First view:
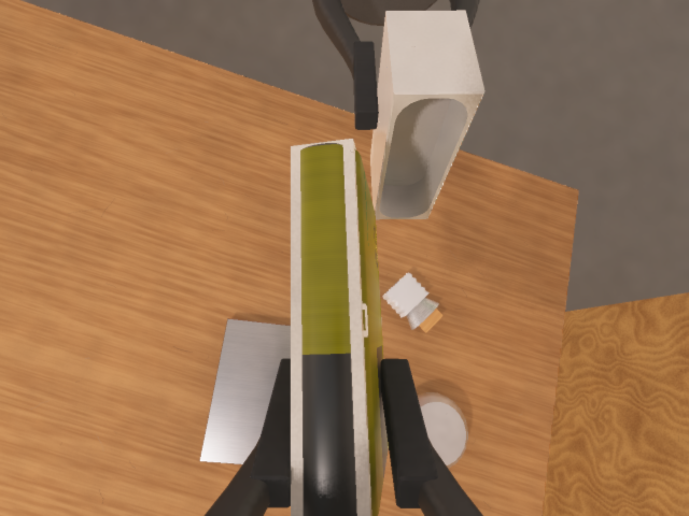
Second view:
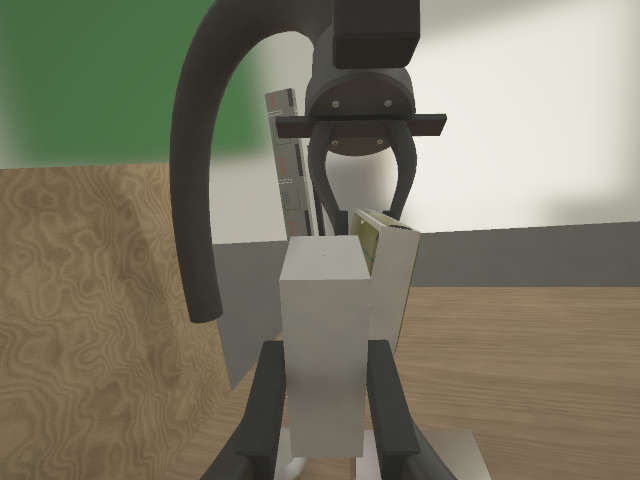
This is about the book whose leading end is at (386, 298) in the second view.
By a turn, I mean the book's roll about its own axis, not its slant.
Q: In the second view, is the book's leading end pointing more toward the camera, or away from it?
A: Toward
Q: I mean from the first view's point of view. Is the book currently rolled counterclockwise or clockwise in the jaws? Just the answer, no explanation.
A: Counterclockwise
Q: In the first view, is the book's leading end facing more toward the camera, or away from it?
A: Away
